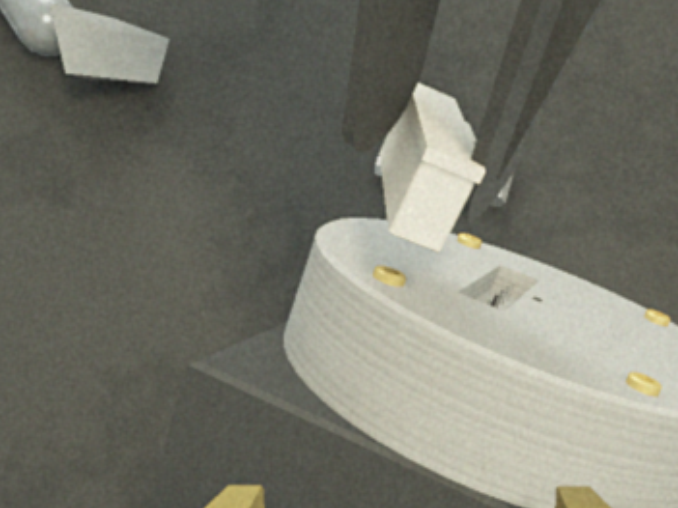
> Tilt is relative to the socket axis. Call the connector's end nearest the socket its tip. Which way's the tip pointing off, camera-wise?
Away from the camera.

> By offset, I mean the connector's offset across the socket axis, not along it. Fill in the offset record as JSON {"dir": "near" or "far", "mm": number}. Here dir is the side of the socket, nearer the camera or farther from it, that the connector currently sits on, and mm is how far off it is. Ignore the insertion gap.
{"dir": "near", "mm": 24}

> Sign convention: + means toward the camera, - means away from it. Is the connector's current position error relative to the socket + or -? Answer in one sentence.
The error is +.

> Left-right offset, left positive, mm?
22 mm

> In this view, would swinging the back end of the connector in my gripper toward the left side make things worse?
No

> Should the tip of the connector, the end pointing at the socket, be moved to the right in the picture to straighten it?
Yes

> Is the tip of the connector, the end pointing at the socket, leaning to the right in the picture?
No
